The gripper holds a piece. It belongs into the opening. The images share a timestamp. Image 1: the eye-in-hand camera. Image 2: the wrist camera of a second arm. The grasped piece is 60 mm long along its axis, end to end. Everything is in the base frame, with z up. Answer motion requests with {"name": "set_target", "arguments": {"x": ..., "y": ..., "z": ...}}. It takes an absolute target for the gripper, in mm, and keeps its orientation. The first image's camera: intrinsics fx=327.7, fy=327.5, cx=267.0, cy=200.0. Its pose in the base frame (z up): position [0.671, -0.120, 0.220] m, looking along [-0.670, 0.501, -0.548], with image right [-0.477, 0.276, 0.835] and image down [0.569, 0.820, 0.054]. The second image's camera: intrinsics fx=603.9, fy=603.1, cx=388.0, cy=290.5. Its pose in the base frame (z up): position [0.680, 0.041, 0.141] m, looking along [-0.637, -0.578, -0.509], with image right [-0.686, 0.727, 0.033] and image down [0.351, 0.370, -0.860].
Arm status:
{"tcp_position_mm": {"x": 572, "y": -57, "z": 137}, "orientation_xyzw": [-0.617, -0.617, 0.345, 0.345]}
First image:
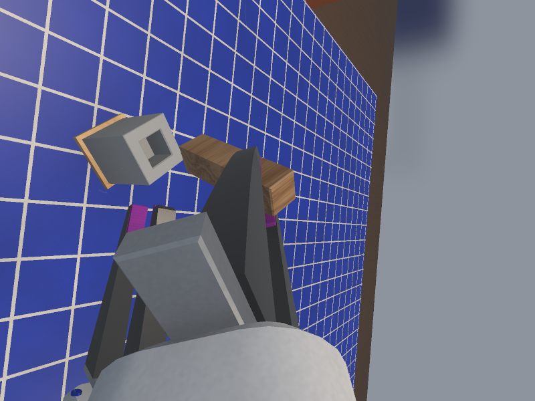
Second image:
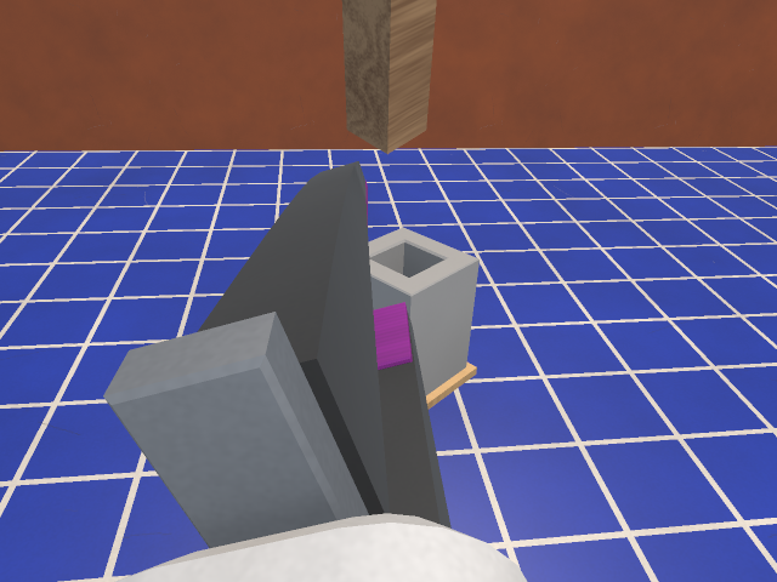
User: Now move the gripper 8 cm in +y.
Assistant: {"name": "set_target", "arguments": {"x": 572, "y": 23, "z": 137}}
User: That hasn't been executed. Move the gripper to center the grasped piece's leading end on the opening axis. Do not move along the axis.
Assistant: {"name": "set_target", "arguments": {"x": 563, "y": -56, "z": 137}}
